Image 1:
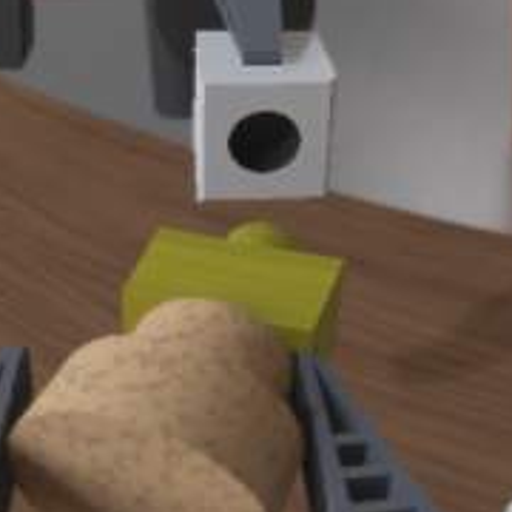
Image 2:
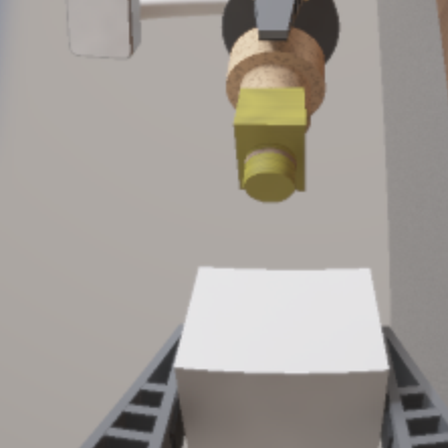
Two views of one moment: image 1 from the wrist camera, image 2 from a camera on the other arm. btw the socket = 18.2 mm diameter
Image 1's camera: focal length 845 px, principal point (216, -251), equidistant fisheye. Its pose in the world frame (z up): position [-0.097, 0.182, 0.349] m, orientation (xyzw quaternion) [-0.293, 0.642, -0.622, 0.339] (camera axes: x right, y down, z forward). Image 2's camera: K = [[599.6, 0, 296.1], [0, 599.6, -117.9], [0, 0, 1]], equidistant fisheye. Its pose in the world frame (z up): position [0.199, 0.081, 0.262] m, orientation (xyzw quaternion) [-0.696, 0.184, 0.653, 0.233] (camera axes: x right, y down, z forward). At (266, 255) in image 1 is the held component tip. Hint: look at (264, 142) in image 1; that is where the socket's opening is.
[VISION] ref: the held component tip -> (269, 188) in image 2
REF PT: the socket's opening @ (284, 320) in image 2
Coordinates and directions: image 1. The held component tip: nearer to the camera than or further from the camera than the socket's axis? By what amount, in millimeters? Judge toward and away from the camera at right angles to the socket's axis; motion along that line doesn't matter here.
6.3 mm nearer

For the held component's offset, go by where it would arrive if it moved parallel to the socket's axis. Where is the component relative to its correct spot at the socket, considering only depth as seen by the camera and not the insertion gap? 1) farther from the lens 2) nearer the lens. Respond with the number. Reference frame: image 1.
2
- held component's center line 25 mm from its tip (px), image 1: (225, 337)
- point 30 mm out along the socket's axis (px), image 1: (277, 205)
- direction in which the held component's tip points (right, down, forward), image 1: [0.32, -0.04, 0.95]
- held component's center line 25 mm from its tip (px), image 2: (272, 132)
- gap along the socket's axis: 56.1 mm
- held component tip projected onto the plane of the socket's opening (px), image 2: (258, 303)
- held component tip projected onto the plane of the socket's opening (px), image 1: (244, 123)

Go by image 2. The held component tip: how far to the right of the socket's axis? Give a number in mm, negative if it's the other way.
-5.7

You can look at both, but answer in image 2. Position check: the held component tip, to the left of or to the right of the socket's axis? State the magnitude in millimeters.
5.7 mm left
